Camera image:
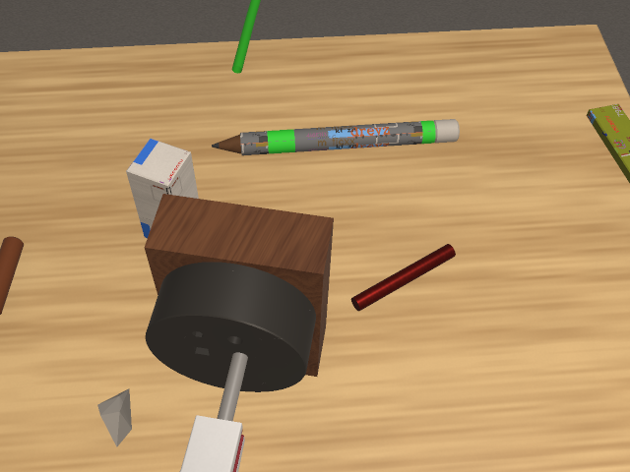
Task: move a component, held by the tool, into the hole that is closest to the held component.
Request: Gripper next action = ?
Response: Tilt the component's back end 2° away from the viewer, pivoting on its tip. Move the component 3 mm to the left. Then slide it straight in.

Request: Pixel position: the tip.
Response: [240, 356]

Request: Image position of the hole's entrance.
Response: [235, 340]

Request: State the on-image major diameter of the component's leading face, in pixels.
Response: 15 px

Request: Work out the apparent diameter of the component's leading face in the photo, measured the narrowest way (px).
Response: 7 px

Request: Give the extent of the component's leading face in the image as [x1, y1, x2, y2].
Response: [232, 352, 247, 360]

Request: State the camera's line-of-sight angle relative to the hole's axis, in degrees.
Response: 64°

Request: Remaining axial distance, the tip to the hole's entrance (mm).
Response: 6 mm

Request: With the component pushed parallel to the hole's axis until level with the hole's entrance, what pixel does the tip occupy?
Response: [243, 341]

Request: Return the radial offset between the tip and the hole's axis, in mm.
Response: 3 mm
